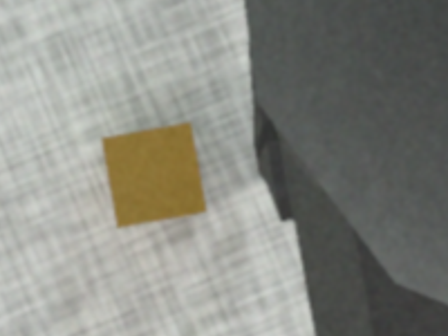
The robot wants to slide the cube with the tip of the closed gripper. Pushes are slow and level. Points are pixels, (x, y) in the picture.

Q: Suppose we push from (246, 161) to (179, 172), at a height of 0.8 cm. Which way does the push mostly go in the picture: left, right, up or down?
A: left

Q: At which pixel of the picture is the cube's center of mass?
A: (152, 177)

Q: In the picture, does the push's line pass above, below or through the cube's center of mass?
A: Through it

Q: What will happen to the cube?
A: It slides along with almost no turn.
